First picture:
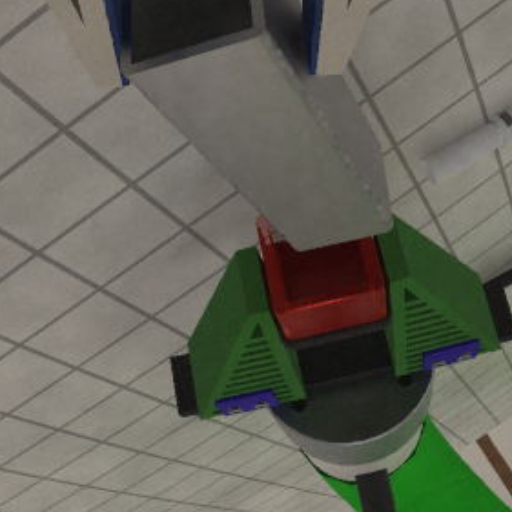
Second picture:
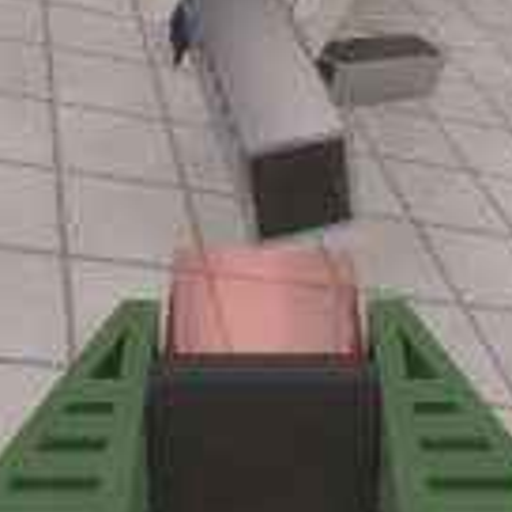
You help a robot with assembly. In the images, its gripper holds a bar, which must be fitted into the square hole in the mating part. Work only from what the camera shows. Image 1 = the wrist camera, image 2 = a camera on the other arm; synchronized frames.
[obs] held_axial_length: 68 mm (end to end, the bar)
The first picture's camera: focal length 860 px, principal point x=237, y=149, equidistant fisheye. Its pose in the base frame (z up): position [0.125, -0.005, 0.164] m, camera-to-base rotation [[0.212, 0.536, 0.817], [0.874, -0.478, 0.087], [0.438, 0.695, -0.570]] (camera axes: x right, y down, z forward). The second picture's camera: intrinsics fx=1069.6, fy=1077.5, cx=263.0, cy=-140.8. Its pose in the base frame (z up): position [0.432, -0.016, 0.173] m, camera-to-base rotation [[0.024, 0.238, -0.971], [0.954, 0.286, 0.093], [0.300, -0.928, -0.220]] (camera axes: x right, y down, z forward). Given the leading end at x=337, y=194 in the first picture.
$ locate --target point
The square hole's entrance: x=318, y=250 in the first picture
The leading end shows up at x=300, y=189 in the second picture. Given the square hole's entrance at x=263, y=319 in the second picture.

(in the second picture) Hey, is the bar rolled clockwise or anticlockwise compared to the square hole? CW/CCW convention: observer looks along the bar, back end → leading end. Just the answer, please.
Clockwise
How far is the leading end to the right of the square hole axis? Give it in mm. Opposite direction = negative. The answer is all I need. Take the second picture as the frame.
6
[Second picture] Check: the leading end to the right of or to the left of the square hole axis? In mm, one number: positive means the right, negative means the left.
6
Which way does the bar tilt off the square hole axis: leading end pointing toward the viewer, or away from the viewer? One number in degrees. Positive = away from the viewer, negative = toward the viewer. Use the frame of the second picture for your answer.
0
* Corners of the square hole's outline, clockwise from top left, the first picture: x=266, y=221, x=352, y=200, x=373, y=281, x=283, y=302
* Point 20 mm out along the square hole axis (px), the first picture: x=309, y=214
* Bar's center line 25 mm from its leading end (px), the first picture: x=296, y=139
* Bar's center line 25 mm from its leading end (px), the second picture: x=268, y=113
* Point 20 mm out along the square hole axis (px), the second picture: x=263, y=230
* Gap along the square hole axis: 29 mm
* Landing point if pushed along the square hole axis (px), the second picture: x=307, y=311
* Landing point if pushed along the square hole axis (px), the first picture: x=347, y=250
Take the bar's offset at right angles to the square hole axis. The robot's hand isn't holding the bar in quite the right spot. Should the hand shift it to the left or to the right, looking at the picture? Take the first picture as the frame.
It should shift it to the left.
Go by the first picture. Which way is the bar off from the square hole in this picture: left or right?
right
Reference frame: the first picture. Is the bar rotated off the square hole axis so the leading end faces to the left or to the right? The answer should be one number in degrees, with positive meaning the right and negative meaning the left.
12
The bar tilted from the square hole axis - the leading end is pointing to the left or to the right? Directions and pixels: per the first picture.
Right
